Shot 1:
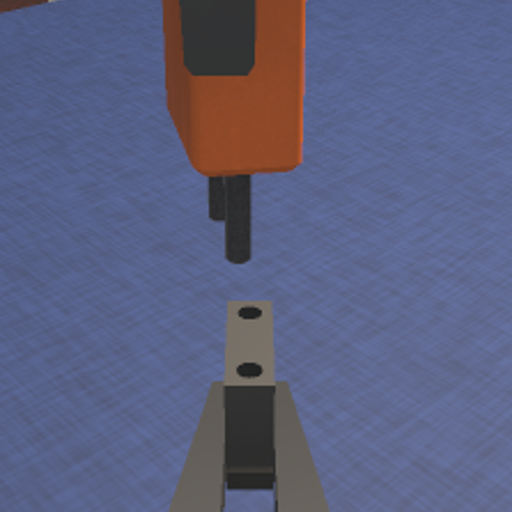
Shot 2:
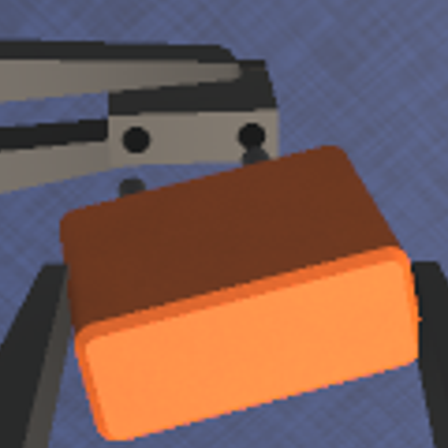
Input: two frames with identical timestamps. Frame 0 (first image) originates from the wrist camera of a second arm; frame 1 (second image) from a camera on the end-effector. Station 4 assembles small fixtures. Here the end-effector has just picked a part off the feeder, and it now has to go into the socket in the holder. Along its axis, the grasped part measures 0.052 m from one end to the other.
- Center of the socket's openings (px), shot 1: [249, 340]
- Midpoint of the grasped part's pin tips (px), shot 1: [229, 238]
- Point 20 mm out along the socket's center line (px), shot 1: [249, 246]
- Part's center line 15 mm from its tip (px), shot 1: [228, 155]
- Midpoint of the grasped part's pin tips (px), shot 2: [193, 173]
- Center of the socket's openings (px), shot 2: [194, 138]
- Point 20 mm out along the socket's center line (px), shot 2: [199, 188]
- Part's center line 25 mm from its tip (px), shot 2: [219, 248]
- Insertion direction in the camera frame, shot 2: [-0.08, -0.36, 0.93]
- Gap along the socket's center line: 22.3 mm
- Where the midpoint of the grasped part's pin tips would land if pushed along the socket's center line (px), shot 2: [187, 118]
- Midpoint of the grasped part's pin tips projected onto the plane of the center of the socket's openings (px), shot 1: [230, 343]
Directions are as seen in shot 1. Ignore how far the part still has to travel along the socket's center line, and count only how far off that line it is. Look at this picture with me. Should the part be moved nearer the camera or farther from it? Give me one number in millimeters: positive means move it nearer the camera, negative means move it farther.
-1.0 mm
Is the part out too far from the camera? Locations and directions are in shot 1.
No
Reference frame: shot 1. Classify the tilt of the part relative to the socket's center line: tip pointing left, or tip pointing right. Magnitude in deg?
Left, 0.1°
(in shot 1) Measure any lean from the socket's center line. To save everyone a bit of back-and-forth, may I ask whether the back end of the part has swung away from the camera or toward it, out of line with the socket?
Away
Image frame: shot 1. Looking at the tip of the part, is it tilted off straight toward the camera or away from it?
Toward
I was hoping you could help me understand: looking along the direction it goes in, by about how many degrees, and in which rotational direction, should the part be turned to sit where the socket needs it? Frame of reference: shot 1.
10.8° clockwise
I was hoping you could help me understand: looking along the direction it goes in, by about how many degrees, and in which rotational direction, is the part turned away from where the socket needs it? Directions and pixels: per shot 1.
10.8° counterclockwise
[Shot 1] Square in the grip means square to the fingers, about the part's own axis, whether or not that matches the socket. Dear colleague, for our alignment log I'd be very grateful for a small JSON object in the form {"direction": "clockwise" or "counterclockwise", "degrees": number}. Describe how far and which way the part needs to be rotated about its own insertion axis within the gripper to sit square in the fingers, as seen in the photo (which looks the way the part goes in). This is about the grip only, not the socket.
{"direction": "clockwise", "degrees": 10.8}
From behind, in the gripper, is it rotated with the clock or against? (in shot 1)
against
